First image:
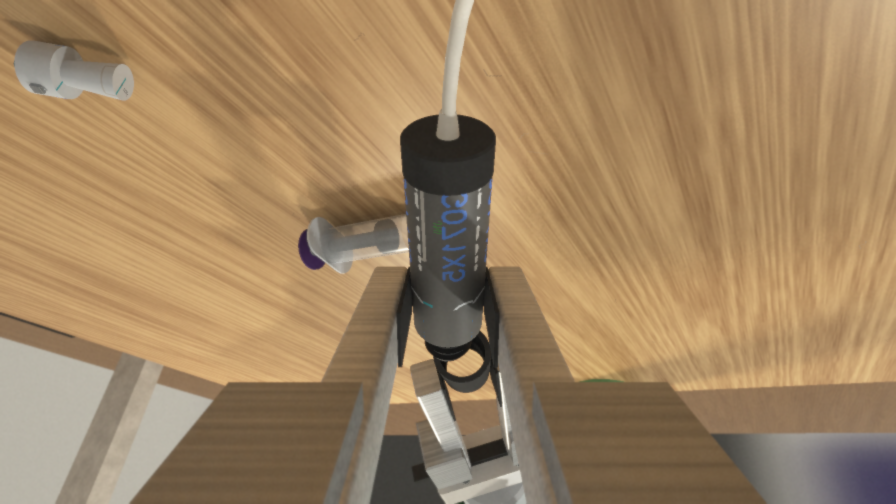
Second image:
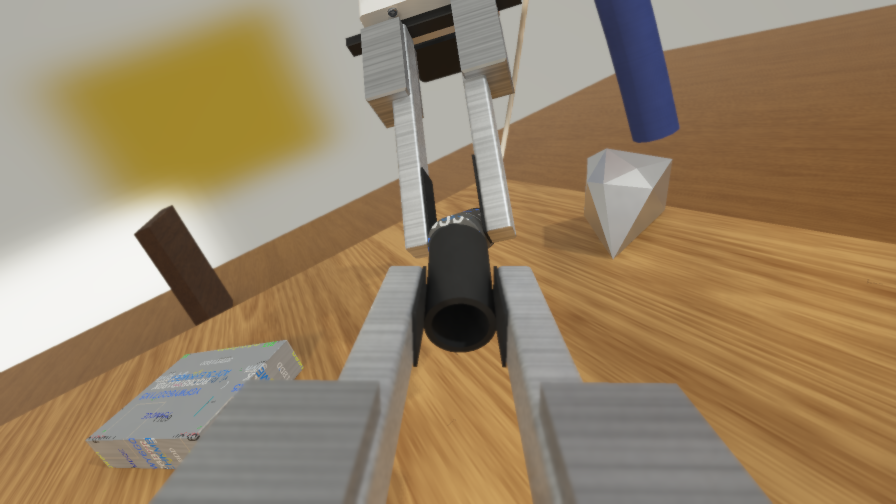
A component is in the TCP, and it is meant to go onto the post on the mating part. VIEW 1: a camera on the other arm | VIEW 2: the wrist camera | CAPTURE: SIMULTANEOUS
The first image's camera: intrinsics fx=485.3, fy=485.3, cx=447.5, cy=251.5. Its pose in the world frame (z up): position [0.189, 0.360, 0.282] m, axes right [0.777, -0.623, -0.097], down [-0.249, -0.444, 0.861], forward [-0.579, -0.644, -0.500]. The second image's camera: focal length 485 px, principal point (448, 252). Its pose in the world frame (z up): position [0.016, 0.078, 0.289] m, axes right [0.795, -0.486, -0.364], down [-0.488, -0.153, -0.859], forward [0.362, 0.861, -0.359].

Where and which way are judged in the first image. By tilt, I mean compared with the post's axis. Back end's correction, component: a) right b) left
b
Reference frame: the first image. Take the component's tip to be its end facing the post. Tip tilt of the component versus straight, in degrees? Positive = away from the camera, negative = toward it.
-27.2°
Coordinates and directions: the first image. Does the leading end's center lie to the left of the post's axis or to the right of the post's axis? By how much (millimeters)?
right, 5 mm
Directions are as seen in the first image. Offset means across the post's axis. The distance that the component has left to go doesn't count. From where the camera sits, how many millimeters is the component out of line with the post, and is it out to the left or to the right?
5 mm, to the right
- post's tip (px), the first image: (448, 346)
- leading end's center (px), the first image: (461, 352)
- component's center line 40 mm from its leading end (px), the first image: (465, 367)
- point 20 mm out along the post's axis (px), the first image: (448, 378)
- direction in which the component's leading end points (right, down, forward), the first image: [-0.07, -0.36, -0.93]
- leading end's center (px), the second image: (458, 249)
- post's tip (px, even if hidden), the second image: (447, 248)
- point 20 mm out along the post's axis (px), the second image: (435, 255)
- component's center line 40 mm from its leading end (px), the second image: (460, 323)
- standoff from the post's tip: 5 mm
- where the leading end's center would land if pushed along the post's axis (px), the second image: (460, 247)
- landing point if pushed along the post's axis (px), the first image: (462, 344)
